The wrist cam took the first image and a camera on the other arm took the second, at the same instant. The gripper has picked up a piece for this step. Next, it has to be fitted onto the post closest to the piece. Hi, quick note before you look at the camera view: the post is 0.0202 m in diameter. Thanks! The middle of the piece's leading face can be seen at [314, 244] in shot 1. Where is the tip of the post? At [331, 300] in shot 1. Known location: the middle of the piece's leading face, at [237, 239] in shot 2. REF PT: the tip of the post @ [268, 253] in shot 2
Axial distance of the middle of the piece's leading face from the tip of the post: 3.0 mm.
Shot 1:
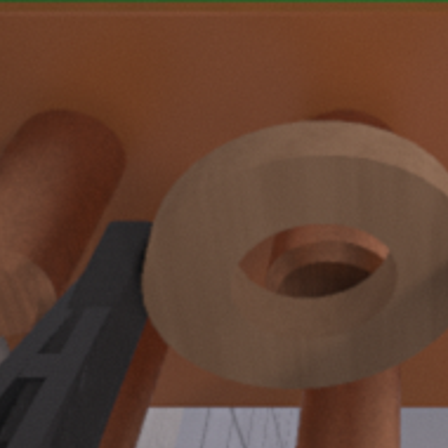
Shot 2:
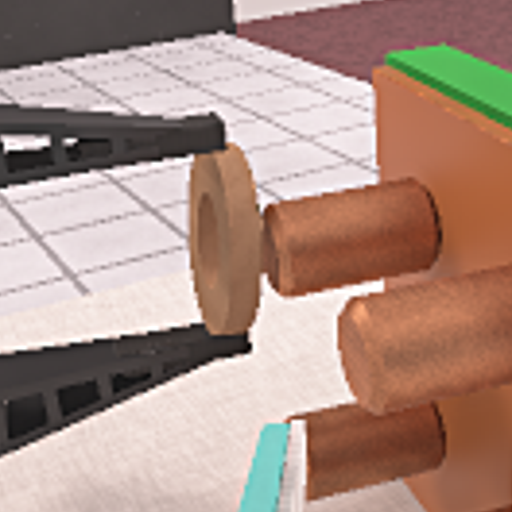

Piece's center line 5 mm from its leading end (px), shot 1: [315, 274]
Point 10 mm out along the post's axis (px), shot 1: [325, 362]
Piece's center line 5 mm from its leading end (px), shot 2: [214, 240]
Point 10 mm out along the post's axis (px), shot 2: [221, 262]
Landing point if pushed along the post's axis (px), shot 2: [250, 236]
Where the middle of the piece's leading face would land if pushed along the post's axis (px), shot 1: [316, 228]

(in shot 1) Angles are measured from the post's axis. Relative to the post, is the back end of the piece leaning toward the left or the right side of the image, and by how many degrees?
Toward the right side, 8 degrees

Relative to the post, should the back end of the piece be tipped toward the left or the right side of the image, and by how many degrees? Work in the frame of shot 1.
Toward the left side, 8 degrees

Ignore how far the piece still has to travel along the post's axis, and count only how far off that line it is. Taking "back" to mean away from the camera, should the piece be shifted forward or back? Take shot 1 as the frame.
back

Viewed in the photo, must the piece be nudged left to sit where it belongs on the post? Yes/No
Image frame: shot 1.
No

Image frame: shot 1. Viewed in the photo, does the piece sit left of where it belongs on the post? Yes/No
Yes

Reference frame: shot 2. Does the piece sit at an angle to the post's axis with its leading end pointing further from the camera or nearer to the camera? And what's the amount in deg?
3° further
